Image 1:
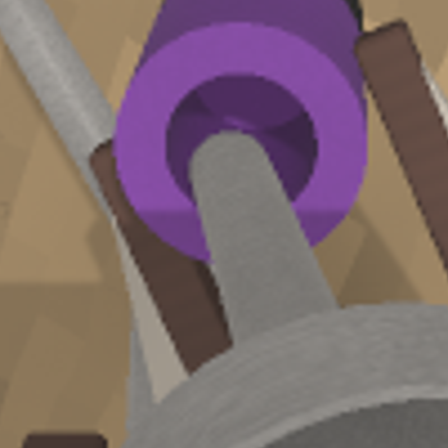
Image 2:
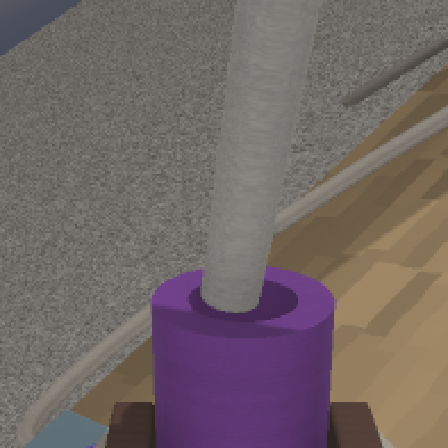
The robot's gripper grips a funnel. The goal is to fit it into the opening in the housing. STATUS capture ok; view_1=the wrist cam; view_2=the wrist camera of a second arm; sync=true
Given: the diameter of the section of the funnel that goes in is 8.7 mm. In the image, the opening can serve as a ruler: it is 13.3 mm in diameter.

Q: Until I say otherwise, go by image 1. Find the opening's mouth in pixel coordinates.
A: (241,147)
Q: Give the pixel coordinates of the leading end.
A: (229,169)
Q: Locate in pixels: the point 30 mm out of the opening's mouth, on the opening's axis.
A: (221,257)
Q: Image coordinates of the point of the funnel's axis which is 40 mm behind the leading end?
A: (305,378)
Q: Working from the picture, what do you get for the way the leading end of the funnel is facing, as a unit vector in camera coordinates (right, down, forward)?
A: [-0.22, -0.44, 0.87]
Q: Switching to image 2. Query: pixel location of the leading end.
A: (230,296)
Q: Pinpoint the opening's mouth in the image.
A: (243,298)
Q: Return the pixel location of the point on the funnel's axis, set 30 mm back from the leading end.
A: (270,48)
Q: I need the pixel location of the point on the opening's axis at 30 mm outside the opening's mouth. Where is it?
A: (246,40)
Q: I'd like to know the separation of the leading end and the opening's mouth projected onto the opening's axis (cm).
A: 0.1 cm
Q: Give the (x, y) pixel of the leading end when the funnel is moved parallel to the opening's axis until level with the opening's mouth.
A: (230,302)
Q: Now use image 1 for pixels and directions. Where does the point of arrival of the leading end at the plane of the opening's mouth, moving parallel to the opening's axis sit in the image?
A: (230,166)
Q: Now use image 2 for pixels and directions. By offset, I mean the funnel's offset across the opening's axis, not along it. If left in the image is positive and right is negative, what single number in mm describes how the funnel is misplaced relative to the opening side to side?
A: +2 mm
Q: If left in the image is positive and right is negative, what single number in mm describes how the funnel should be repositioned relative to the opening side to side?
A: -2 mm
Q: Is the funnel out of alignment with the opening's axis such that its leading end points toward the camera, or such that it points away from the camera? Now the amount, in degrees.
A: away, 9.2 deg
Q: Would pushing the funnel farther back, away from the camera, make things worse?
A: No
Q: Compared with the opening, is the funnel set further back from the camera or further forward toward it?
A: Further forward
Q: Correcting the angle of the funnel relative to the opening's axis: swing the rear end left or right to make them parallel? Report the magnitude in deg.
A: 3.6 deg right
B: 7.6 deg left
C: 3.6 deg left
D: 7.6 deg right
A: B
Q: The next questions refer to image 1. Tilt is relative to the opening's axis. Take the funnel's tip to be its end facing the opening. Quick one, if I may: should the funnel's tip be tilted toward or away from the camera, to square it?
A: Away
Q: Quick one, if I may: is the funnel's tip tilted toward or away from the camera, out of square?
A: Toward
